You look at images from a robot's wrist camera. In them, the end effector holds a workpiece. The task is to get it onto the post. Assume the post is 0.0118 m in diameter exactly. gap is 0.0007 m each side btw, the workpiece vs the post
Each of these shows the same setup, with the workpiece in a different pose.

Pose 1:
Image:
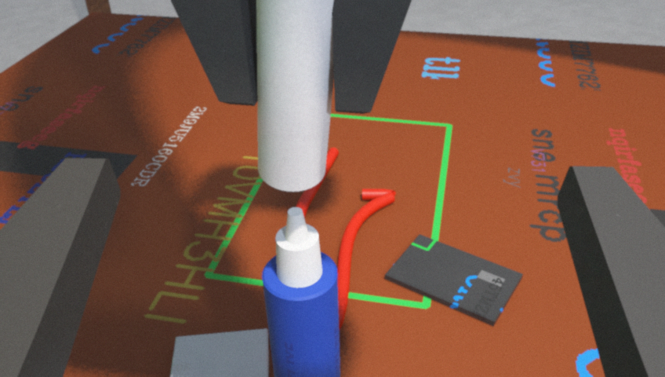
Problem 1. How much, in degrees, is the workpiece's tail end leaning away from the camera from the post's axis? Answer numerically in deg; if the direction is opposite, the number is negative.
-9
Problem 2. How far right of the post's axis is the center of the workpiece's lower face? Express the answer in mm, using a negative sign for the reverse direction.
0
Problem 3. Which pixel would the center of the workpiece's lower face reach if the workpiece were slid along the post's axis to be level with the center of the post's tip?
[295, 211]

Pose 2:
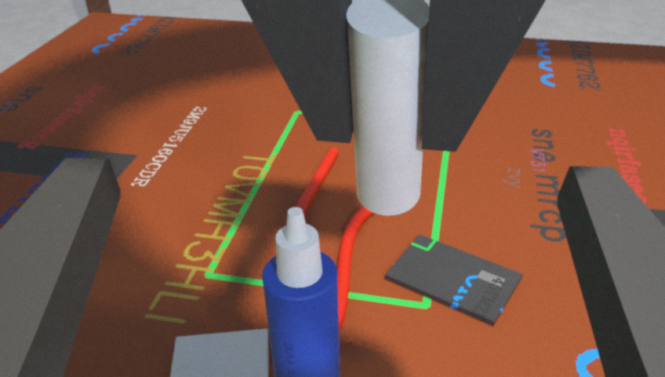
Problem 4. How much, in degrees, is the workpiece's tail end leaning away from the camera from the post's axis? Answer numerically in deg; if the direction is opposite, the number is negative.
-13
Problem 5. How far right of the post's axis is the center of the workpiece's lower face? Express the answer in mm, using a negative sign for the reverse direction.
23
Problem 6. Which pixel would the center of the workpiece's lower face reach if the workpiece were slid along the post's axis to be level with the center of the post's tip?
[388, 201]

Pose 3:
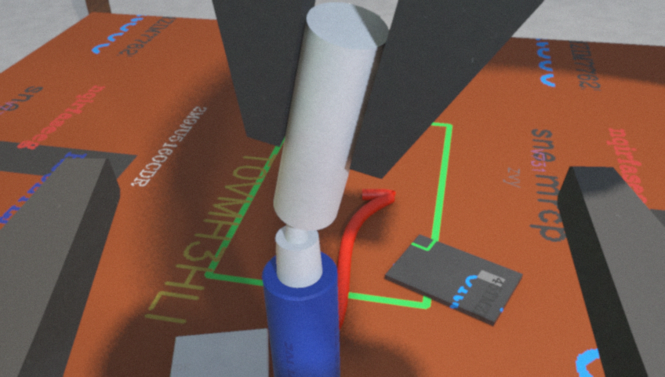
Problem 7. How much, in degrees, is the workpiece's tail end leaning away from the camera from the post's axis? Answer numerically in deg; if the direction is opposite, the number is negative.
-11
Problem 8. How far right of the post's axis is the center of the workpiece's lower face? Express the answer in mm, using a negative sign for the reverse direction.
3
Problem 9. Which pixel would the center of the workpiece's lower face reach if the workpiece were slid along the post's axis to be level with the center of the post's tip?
[306, 213]

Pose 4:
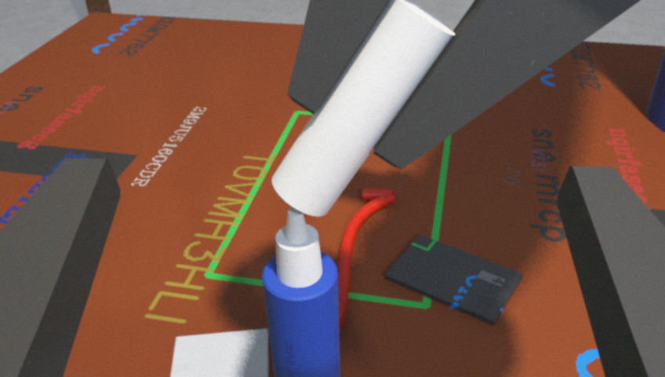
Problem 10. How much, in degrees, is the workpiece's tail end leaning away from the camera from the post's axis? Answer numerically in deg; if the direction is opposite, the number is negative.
4
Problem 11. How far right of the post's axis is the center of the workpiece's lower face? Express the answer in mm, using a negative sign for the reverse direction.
1
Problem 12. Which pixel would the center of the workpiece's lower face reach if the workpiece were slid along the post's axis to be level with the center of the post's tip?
[301, 213]
